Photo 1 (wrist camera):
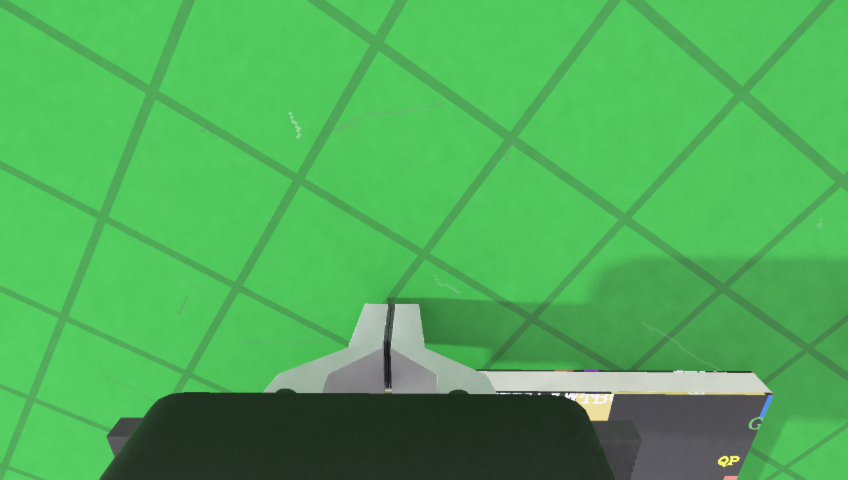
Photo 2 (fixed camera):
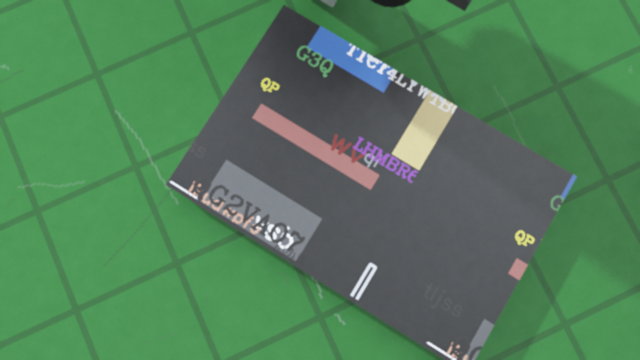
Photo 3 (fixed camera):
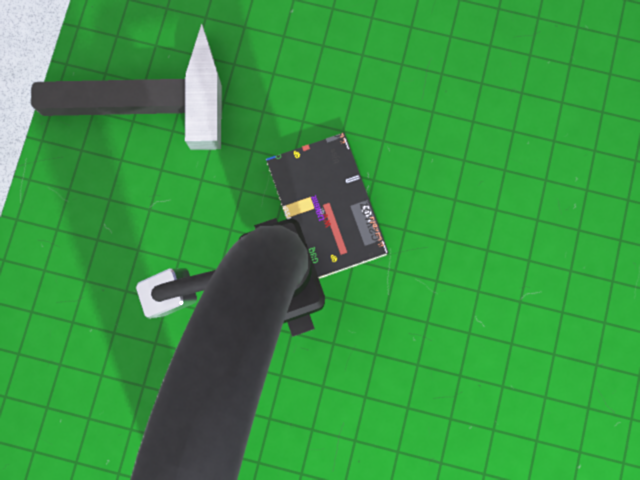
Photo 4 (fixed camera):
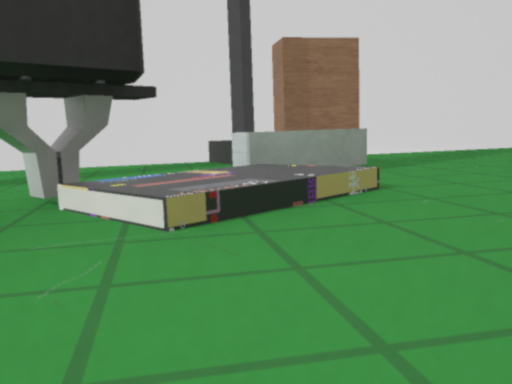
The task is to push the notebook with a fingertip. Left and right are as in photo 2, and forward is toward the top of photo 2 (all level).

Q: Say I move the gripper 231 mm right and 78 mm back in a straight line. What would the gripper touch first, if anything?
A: The hammer
